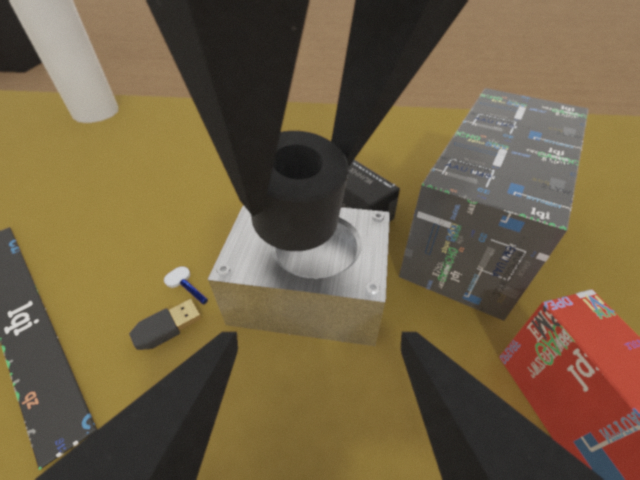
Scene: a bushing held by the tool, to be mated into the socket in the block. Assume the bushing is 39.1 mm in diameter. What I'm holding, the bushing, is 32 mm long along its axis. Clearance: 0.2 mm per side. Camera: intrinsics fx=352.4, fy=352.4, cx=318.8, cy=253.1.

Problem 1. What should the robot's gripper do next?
Tilt the bushing's top 5° left and 9° away from the camera, pivoting on its bottom. Shift the bushing 9.2 mm right and 2.7 mm toward the camera. Then slide it straight in.
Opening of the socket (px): (316, 242)
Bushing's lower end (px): (295, 215)
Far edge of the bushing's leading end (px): (294, 184)
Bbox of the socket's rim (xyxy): [275, 215, 357, 274]
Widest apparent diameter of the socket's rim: 82 px
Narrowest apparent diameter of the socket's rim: 59 px
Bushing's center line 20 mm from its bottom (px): (296, 183)
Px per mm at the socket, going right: 2.1
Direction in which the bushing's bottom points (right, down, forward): [-0.09, 0.56, 0.82]
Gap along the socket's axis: 15.2 mm
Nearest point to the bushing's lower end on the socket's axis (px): (315, 218)
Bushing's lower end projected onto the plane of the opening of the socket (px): (297, 239)
